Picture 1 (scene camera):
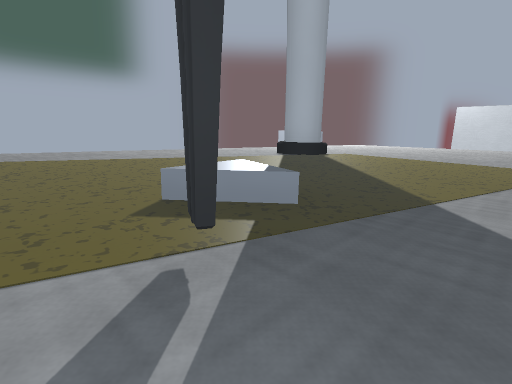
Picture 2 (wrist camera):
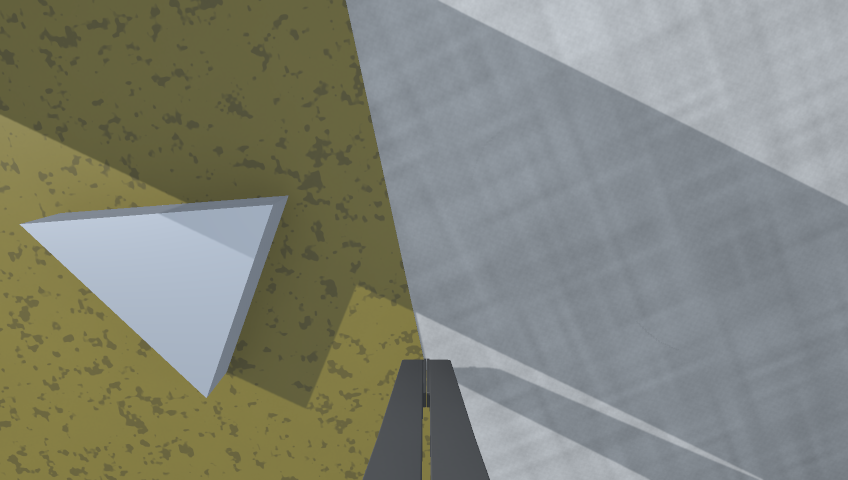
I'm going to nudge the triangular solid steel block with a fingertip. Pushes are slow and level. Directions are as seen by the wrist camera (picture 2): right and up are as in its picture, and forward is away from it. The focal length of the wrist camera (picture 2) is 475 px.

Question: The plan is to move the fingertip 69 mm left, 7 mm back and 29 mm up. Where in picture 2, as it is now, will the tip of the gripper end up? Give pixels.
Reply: (199, 276)

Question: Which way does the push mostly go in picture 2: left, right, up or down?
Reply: left

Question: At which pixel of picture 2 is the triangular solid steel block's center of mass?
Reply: (180, 271)

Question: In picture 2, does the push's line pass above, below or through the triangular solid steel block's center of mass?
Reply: Through it

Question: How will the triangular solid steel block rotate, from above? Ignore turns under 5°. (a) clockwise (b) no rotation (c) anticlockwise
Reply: b
